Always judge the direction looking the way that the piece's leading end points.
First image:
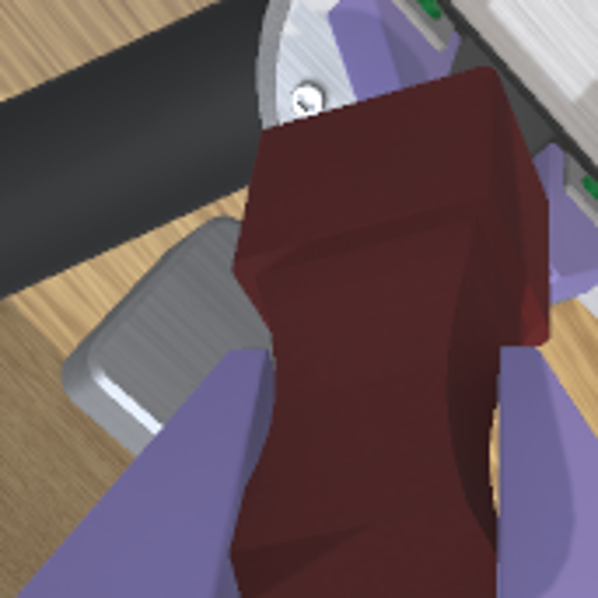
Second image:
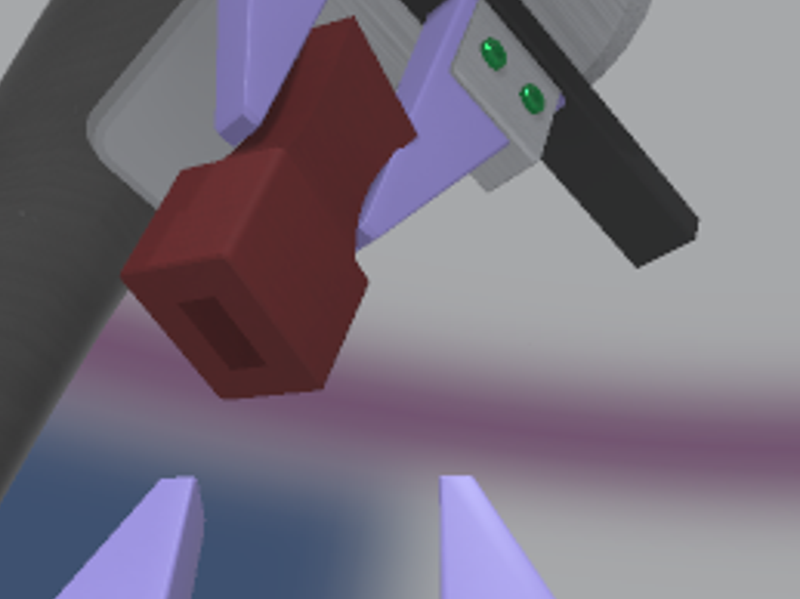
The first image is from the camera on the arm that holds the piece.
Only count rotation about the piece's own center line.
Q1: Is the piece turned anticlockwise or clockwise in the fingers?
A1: Anticlockwise
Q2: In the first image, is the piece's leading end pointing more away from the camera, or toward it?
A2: Away
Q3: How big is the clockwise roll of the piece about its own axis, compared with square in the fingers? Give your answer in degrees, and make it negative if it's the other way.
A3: -18
